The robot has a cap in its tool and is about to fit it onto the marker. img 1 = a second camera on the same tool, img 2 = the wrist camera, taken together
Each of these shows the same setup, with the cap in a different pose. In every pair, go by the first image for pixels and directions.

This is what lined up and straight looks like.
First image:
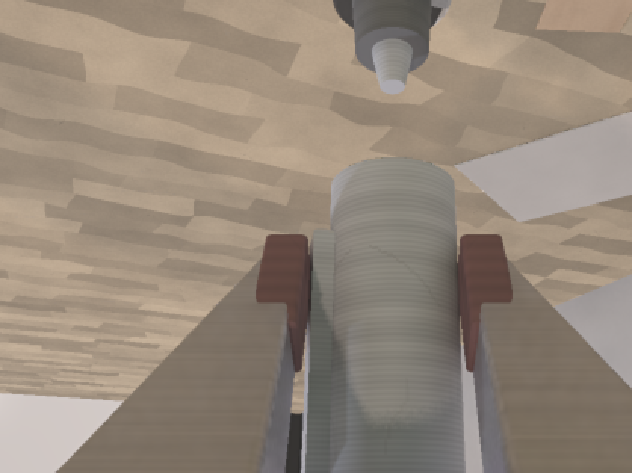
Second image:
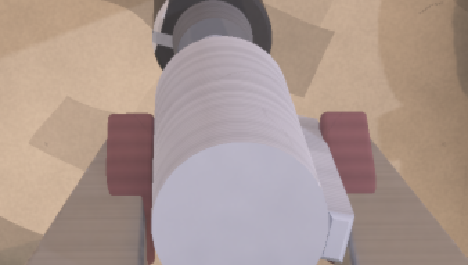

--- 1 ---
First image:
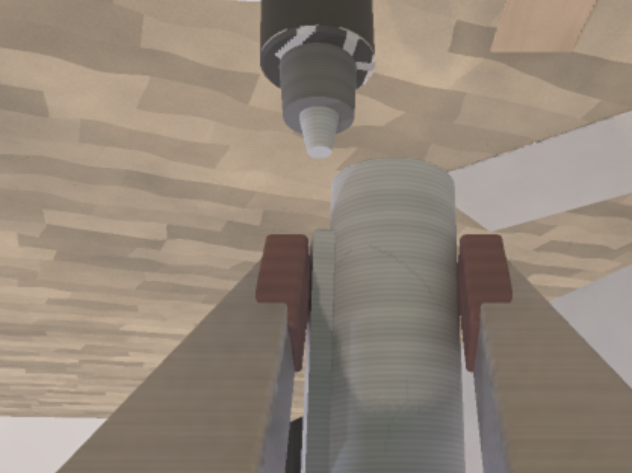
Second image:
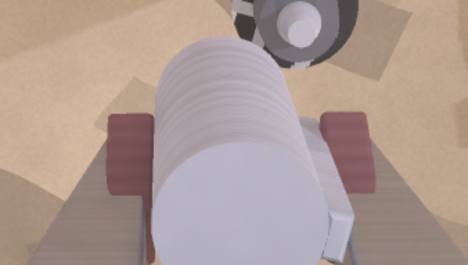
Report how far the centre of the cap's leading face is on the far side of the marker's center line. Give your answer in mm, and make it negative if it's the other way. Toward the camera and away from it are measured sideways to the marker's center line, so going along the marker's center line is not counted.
-6.2

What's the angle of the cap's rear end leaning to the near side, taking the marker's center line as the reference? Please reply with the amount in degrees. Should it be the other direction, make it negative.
0

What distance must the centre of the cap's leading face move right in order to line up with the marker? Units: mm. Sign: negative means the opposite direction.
-9.8
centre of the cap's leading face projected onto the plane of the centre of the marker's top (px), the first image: (389, 126)

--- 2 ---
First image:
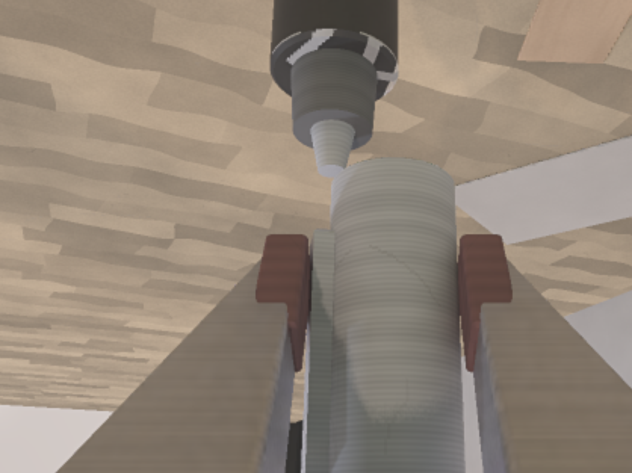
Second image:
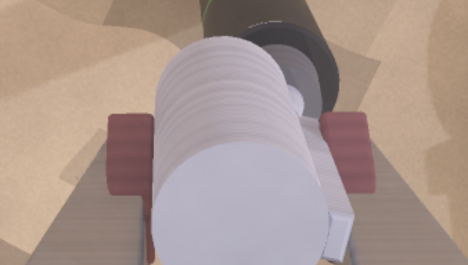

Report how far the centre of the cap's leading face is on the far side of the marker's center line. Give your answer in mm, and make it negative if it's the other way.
2.4

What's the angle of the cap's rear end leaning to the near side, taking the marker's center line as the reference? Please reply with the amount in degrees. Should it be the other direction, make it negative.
0

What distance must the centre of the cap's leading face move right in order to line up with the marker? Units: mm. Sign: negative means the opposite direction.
-7.9
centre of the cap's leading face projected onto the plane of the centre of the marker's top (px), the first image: (392, 181)

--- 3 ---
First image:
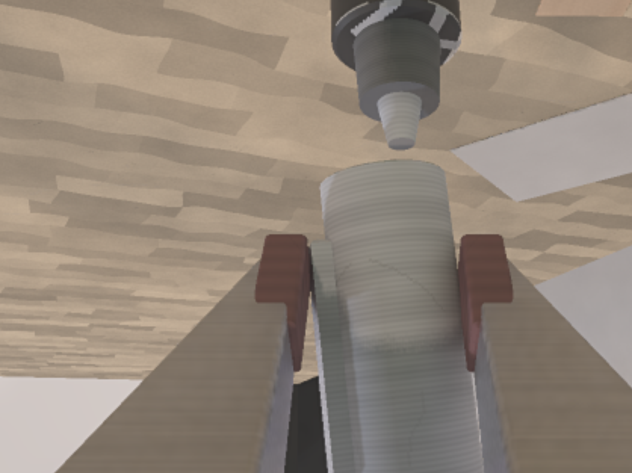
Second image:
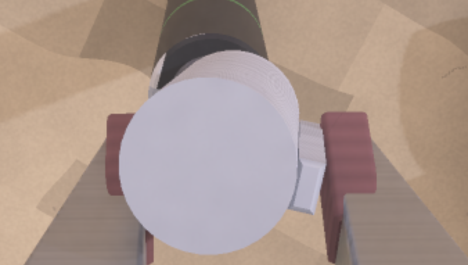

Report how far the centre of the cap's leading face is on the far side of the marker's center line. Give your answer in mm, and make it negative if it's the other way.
1.8

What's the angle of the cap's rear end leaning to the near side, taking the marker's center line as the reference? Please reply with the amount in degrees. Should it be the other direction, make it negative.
-8

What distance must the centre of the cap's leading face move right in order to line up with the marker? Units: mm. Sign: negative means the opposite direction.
2.6
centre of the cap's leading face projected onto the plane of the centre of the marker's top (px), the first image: (381, 151)

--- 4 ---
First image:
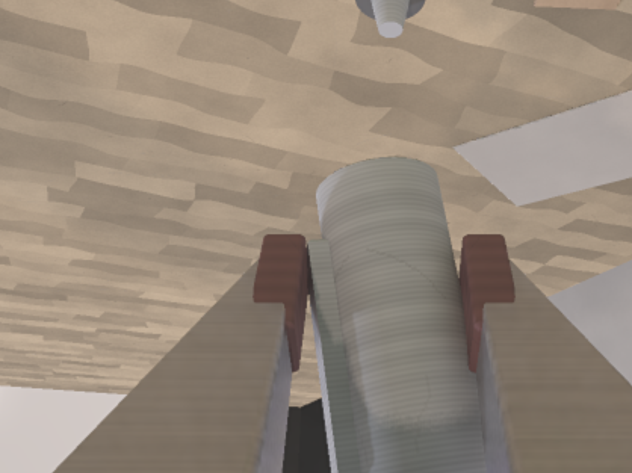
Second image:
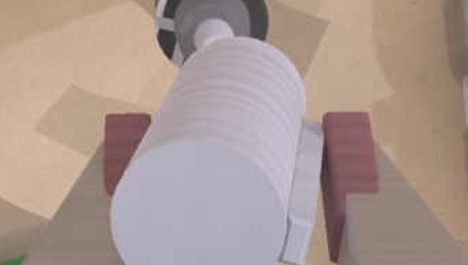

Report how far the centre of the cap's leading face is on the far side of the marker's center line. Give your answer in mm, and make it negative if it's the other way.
-0.1

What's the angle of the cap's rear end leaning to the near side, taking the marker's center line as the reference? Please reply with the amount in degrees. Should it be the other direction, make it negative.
0

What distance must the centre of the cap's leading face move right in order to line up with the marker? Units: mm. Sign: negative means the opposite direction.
1.8
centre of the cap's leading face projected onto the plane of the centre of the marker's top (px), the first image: (377, 29)

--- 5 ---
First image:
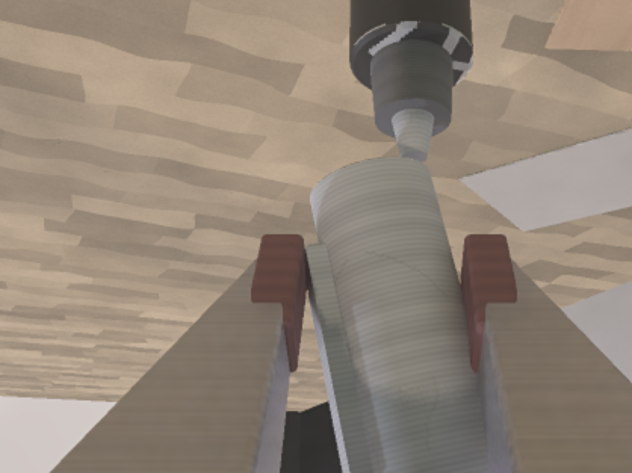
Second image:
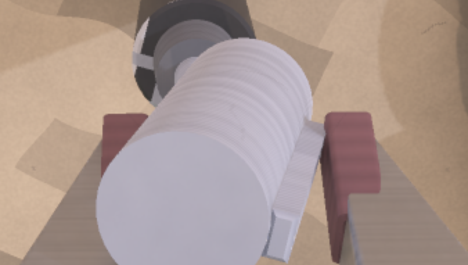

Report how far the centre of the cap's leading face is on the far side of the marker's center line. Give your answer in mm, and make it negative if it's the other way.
-0.5

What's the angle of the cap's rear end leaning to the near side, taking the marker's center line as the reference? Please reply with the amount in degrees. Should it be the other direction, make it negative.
-1

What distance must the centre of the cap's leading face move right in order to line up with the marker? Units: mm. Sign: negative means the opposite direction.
5.8
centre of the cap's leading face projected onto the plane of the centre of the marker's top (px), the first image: (370, 157)
